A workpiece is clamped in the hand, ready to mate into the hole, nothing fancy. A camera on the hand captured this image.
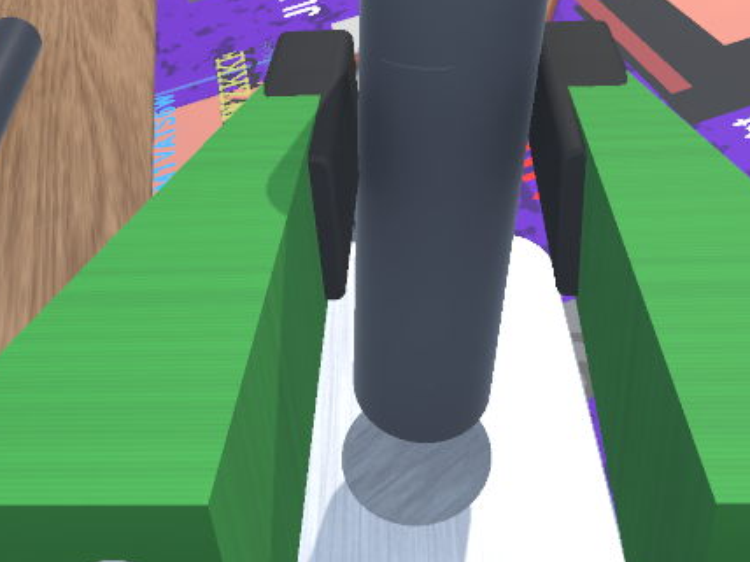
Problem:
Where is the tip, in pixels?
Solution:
x=421, y=381
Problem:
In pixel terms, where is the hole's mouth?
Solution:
x=416, y=452
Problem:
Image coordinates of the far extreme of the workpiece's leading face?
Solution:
x=417, y=327
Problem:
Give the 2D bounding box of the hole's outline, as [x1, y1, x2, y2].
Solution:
[341, 389, 491, 525]
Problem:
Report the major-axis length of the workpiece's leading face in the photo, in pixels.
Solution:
137 px
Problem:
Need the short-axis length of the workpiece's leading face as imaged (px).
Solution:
114 px
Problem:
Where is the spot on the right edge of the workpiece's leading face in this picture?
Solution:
x=489, y=381
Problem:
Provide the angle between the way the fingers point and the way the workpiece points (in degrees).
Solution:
87°
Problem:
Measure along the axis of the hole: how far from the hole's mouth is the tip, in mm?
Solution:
13.0 mm
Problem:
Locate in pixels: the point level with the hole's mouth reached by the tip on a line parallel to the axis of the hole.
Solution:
x=425, y=432
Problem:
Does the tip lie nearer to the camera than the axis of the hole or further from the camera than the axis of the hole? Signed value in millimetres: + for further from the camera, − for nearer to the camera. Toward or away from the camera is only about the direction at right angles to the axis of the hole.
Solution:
3.6
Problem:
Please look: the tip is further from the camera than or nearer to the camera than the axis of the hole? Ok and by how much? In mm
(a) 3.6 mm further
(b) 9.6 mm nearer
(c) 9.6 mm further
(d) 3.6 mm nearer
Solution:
a
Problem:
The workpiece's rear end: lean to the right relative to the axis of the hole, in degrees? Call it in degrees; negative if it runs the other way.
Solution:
5
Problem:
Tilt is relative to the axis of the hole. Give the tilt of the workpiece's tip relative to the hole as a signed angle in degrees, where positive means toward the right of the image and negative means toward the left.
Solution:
-5°
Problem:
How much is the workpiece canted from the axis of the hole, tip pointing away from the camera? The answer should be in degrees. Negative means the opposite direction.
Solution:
1
